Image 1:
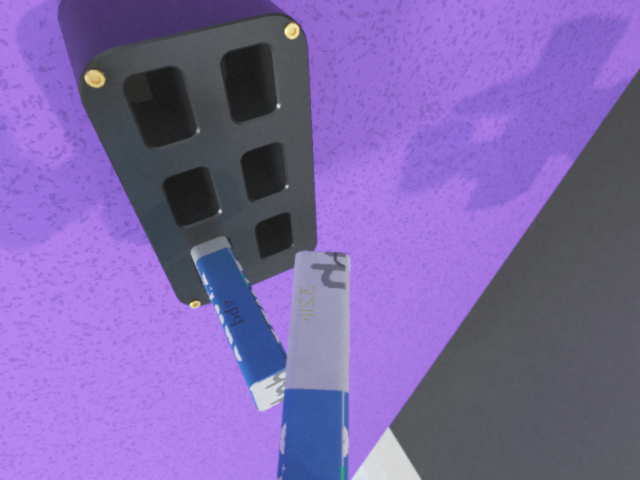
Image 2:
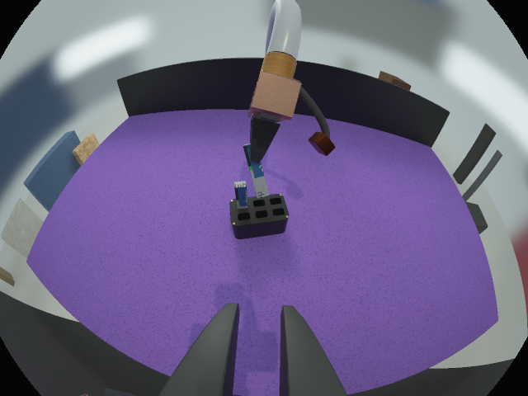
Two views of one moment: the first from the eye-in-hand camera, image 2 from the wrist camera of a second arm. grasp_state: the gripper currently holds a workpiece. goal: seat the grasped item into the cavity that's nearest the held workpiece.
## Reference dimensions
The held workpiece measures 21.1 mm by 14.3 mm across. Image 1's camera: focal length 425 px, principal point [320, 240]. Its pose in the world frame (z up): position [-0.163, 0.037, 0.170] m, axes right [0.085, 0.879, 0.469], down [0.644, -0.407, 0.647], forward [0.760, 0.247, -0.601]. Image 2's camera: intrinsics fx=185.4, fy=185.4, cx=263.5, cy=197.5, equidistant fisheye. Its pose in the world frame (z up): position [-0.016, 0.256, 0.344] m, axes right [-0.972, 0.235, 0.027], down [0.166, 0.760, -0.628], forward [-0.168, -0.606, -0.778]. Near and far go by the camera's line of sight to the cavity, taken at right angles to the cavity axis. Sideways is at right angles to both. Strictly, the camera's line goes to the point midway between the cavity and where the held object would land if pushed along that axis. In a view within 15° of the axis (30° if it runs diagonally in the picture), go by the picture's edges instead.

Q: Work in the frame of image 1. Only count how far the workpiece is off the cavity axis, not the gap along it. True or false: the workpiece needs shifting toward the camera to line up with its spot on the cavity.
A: False
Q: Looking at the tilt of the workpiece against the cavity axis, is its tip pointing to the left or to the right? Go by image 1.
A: right
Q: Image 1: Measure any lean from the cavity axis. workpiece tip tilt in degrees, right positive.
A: 32
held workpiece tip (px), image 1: [322, 269]
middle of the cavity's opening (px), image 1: [265, 173]
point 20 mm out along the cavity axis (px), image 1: [289, 207]
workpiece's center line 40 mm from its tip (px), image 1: [315, 424]
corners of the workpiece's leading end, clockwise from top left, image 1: [295, 249], [350, 251], [345, 287], [297, 285]
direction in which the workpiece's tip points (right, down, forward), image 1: [0.04, -0.85, 0.53]
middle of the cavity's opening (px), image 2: [261, 214]
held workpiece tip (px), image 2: [262, 195]
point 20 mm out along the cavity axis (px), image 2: [261, 207]
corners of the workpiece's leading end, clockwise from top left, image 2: [256, 195], [268, 192], [269, 195], [257, 198]
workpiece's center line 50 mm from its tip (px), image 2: [255, 167]
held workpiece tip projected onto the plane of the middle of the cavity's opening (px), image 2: [262, 212]
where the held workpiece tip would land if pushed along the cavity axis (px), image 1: [255, 172]
